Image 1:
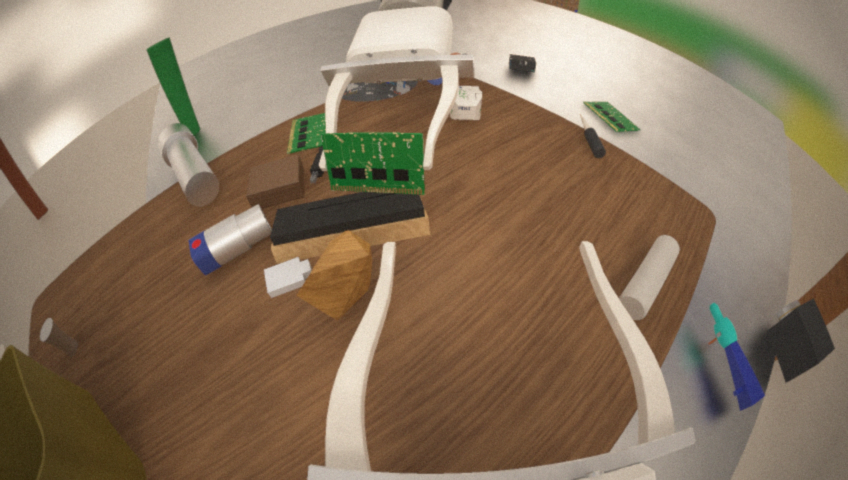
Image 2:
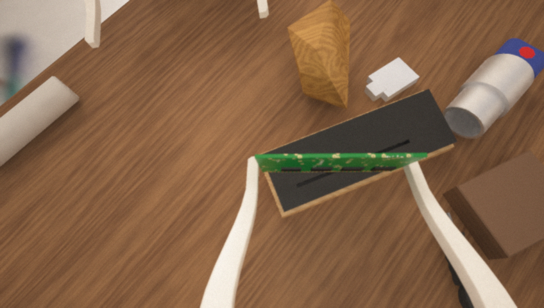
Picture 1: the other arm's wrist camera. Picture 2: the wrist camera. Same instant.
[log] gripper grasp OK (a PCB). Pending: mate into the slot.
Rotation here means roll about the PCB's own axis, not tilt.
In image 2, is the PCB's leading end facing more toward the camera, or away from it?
Away
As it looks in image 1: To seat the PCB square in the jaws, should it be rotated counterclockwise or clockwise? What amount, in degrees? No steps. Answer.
0°
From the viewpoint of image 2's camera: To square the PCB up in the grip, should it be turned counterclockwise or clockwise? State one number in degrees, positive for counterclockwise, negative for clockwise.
0
